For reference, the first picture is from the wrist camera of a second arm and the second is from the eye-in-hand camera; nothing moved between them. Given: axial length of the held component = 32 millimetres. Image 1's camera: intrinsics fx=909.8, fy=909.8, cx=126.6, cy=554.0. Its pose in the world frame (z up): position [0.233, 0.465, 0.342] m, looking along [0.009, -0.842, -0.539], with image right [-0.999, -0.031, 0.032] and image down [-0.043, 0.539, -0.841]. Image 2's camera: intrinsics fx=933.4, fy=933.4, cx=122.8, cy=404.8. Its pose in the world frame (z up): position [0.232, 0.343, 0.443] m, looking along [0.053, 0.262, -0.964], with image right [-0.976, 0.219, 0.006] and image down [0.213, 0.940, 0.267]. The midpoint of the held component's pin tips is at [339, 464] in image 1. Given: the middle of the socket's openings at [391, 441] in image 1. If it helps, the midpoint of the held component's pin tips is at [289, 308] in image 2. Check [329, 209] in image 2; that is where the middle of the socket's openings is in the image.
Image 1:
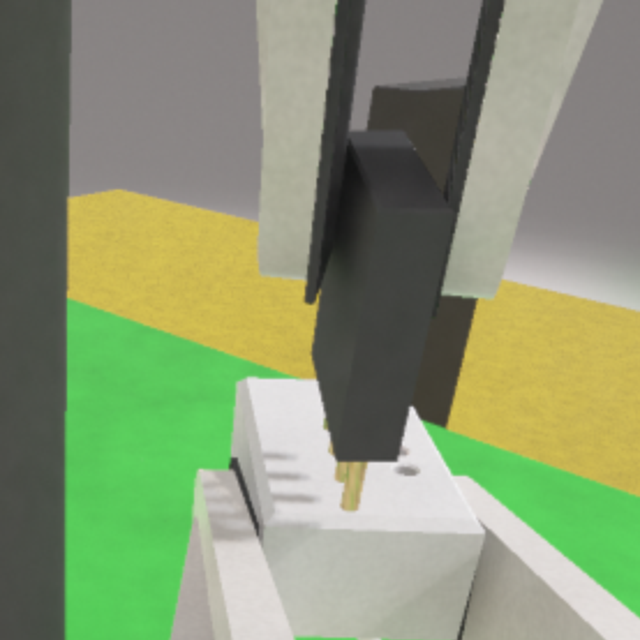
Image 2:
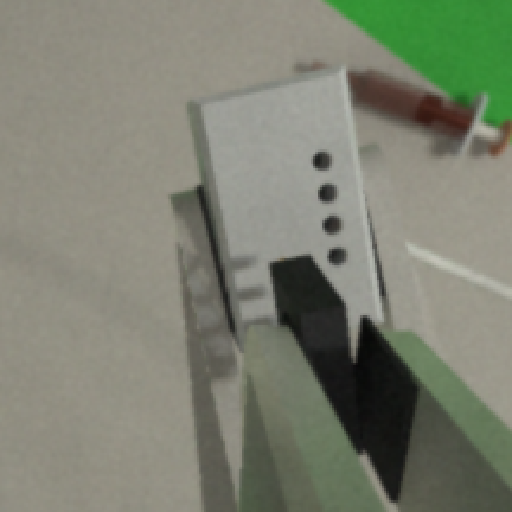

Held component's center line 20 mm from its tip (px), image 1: [369, 296]
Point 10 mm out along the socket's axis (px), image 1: [406, 366]
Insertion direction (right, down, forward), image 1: [-0.02, 0.84, 0.54]
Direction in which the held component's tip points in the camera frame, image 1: [0.01, 0.76, 0.65]
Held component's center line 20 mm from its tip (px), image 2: [313, 353]
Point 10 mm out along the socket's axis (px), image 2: [343, 214]
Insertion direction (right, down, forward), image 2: [0.00, -0.27, 0.96]
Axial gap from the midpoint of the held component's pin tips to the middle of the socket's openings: 3.3 mm
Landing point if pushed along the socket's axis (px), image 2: [286, 305]
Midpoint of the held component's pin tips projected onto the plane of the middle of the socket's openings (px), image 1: [335, 490]

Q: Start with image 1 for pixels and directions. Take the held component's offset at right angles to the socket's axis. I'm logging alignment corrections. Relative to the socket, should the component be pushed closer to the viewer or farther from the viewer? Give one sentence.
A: It should be pushed farther from the viewer.

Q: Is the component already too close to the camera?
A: Yes

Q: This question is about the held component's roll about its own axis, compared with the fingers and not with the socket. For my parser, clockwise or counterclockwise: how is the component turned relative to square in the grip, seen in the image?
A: counterclockwise

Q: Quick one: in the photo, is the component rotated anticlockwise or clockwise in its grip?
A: It's rotated anticlockwise in its grip.

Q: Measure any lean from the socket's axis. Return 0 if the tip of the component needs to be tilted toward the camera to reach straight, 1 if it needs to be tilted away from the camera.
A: 0

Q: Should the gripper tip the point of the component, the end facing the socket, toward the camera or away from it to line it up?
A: Toward the camera

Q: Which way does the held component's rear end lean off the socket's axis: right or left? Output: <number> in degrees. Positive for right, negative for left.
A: 1

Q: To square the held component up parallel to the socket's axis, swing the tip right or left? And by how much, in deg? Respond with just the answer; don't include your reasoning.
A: 1 degree right
